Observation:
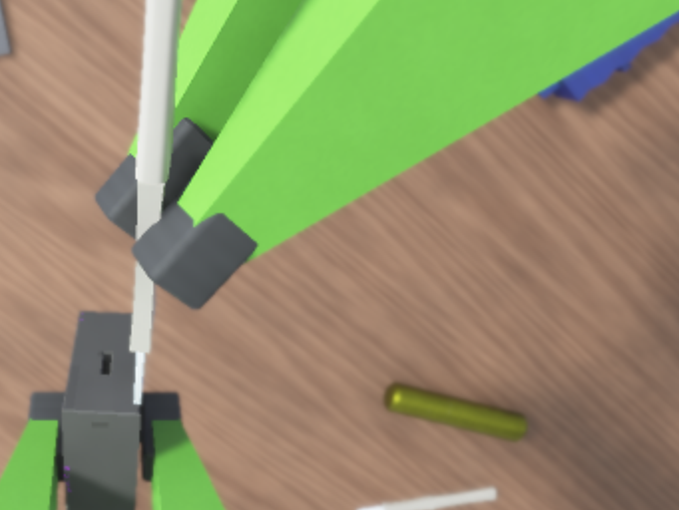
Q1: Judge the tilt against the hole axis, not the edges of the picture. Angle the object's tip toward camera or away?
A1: toward
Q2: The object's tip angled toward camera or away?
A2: away
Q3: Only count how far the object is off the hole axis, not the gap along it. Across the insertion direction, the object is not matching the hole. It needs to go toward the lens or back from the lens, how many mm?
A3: Back from the lens, 9.2 mm.
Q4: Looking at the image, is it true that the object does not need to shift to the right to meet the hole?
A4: Yes
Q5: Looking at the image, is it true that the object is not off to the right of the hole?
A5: No
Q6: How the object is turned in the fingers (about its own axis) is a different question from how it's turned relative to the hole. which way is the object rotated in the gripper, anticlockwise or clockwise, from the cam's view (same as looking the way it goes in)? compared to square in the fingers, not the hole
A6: clockwise
